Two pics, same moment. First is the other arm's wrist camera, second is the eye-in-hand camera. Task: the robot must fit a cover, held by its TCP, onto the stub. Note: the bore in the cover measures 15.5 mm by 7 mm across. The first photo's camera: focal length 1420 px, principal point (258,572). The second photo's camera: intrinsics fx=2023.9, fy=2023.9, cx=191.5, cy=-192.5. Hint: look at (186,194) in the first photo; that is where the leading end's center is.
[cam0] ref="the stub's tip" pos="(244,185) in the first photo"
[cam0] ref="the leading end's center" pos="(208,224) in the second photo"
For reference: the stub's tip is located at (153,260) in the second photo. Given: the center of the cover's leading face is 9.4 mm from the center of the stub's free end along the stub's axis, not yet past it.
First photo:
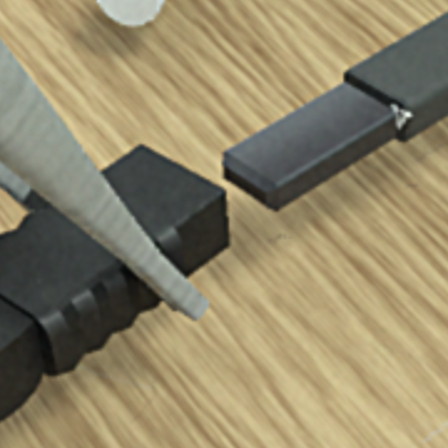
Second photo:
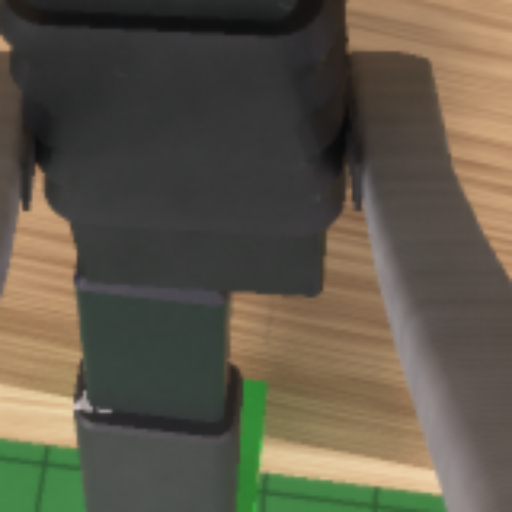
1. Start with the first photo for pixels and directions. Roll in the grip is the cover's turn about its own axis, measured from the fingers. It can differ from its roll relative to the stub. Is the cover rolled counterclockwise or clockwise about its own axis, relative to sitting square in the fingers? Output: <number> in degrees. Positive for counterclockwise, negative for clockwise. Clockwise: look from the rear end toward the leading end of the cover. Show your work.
Across its leading end, its midline runs from (143,171) to (229,218)
Square in the fingers, that would run from (144,176) to (229,213)
So it's rolled about 6° clockwise
Answer: -6

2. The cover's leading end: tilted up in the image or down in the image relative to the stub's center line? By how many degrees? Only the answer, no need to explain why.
Up, 4 deg

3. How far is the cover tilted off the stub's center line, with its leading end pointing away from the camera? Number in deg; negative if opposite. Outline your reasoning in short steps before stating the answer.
If it were straight, the cover would be seen about 60° from end-on
It's seen about 58° from end-on
Its rear end leans 60 - 58 = 2° towards the camera, so its leading end points away from the camera
Answer: 2

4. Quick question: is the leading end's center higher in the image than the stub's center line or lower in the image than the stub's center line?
Higher

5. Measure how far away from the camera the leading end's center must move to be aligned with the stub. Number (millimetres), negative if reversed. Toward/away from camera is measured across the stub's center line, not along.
-3.5

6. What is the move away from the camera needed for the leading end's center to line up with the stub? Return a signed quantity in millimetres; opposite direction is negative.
-3.5
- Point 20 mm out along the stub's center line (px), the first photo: (159,235)
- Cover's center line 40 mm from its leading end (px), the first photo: (19,313)
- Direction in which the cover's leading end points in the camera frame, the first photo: [0.67, -0.61, 0.43]
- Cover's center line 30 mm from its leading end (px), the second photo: (182,47)
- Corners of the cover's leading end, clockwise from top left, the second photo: (100,154), (331,167), (322,299), (81,284)
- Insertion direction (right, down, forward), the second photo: [0.00, 0.60, 0.80]
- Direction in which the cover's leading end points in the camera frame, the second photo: [0.08, 0.62, 0.78]
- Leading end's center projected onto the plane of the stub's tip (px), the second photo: (207,268)
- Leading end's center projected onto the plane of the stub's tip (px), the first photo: (224,171)
